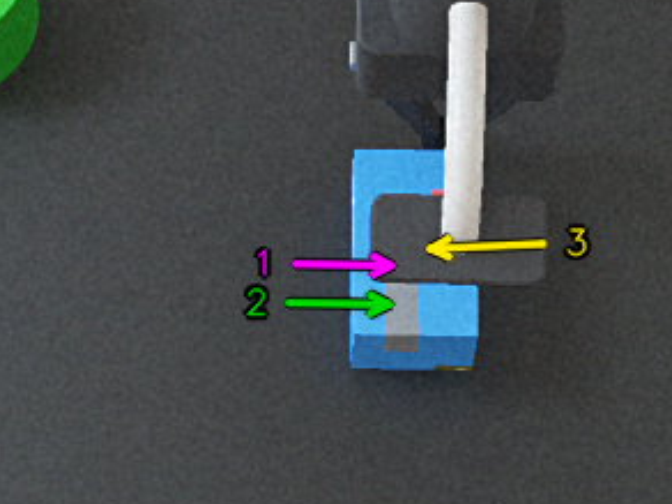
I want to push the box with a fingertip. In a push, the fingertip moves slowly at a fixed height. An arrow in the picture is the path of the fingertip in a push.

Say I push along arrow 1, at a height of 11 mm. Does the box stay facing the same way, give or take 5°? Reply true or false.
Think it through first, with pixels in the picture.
The push goes from (295, 263) to (391, 265).
In the picture, it goes mostly right.
The center of mass is at (412, 259). Projected to the push's height, it's at (411, 266).
The push's line passes through the center of mass.
Pushing right, through the center of mass, slides it with almost no turn.
Answer: true
